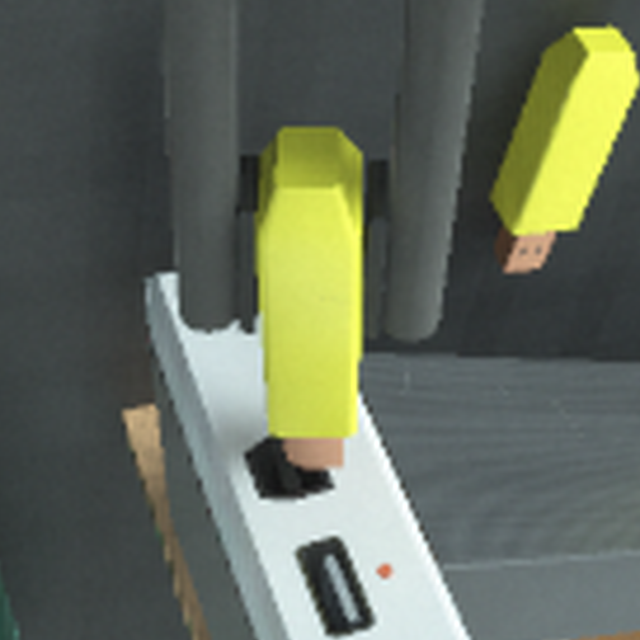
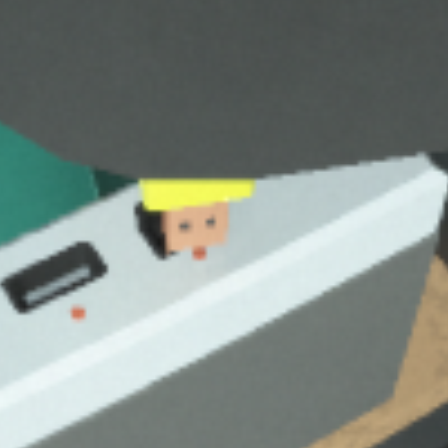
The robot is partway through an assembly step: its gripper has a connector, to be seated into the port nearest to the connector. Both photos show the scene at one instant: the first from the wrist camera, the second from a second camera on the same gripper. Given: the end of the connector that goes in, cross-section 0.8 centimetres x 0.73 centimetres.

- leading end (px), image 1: x=315, y=444
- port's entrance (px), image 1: x=286, y=466
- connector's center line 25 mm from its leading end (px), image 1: x=312, y=327
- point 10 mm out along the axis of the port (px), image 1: x=286, y=423
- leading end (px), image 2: x=192, y=227
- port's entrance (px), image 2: x=174, y=219
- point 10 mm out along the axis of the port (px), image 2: x=175, y=176
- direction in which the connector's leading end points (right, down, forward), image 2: [-0.01, 0.70, 0.72]
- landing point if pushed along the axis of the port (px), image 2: x=192, y=238
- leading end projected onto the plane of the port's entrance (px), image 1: x=314, y=455

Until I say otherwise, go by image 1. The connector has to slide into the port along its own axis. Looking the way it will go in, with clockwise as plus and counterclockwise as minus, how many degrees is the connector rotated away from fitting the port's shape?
+20°

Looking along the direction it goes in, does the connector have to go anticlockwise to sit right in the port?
Yes

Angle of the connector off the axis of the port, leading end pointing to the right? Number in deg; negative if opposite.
+1

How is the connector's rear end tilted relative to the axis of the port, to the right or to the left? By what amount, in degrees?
left, 1 deg
